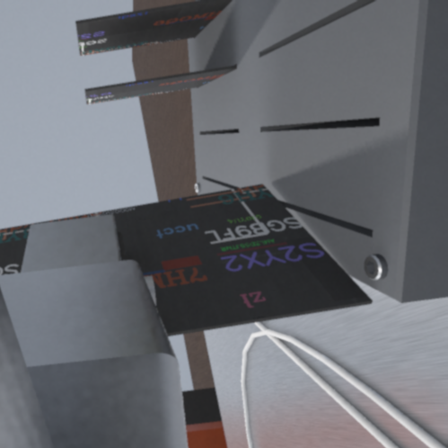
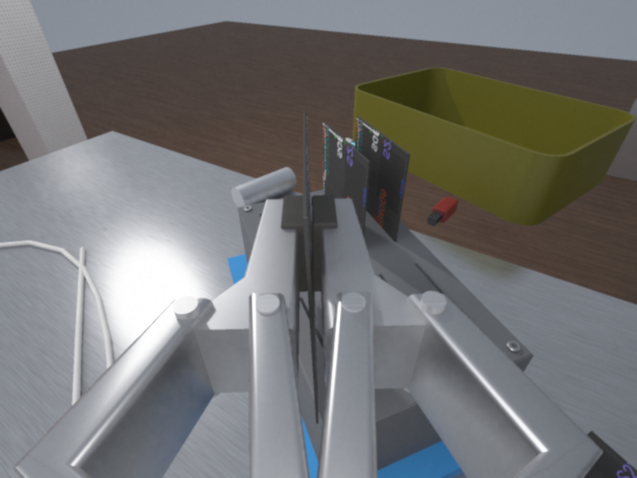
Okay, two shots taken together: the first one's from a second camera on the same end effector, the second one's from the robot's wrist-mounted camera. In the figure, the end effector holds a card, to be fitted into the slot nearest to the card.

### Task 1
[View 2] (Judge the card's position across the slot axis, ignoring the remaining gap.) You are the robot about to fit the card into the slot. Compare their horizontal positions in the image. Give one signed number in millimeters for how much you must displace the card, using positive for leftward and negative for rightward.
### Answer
-3 mm
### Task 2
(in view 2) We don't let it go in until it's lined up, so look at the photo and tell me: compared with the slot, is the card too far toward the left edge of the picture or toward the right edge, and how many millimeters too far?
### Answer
Toward the left edge, 3 mm
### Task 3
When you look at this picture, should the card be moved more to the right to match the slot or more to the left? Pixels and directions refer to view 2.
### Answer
right
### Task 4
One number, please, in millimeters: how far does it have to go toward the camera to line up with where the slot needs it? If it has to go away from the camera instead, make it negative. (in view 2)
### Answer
-5 mm
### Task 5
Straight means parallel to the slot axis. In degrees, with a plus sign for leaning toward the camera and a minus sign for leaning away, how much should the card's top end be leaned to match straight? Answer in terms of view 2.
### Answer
-2°
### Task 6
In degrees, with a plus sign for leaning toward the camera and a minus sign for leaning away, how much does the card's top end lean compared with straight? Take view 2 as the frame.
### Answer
+2°
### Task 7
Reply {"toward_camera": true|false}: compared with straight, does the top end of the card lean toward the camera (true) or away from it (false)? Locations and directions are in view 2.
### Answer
{"toward_camera": true}
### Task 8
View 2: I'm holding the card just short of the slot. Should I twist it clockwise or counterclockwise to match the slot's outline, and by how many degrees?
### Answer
Counterclockwise, 20 degrees.
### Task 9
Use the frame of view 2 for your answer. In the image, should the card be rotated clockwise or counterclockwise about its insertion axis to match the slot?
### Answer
counterclockwise
